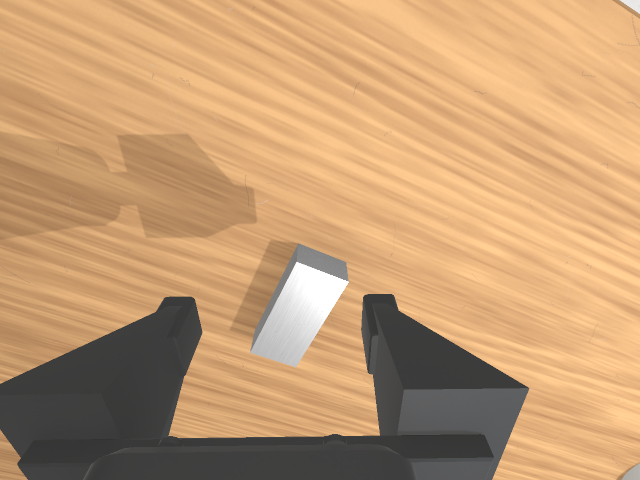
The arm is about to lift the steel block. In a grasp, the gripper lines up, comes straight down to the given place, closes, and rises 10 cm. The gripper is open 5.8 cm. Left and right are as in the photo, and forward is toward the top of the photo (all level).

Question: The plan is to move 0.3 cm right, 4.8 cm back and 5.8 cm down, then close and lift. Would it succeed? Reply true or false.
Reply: true

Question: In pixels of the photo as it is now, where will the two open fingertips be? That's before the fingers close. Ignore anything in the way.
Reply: (249, 312) and (351, 310)

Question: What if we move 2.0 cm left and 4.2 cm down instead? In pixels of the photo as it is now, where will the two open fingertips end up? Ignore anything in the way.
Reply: (183, 254) and (309, 252)

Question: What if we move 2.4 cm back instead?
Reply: (209, 362) and (358, 360)

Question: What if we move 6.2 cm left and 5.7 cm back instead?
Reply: (78, 418) and (211, 416)

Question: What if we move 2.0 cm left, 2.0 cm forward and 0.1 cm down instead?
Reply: (130, 267) and (304, 265)
